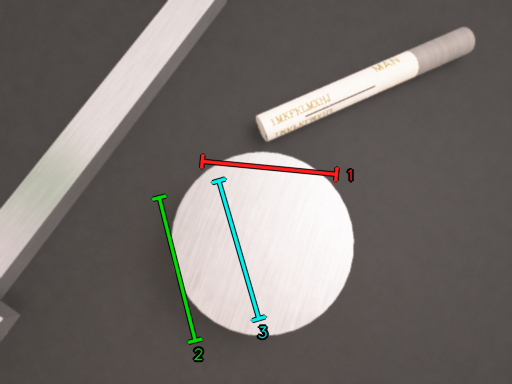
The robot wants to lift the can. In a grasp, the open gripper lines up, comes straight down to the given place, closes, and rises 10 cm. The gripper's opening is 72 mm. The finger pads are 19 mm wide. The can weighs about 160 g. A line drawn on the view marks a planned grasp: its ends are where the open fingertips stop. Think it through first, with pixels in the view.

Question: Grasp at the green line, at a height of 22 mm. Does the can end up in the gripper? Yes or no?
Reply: Open fingertips: (159, 197) and (195, 340)
Way in: clear.
The fingers overlap it by 13 mm from their tips.
They meet a corner or a slope.
That's too steep for friction to hold.
Answer: No
